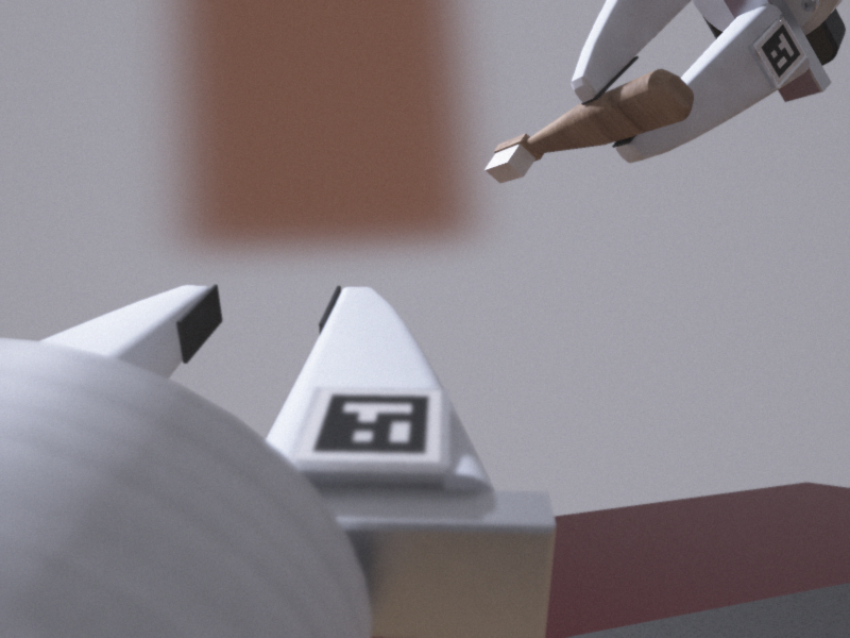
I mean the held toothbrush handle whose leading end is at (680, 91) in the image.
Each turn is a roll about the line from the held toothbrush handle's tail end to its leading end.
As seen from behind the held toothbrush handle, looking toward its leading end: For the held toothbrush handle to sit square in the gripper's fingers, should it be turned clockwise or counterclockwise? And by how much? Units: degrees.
Counterclockwise, 10°
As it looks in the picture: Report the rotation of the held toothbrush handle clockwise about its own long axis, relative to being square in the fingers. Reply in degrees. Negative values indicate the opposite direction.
-10
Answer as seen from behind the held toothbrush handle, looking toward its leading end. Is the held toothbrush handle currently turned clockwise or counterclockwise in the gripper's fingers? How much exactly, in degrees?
Clockwise, 10°
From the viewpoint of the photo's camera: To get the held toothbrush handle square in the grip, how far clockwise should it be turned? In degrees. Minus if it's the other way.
10
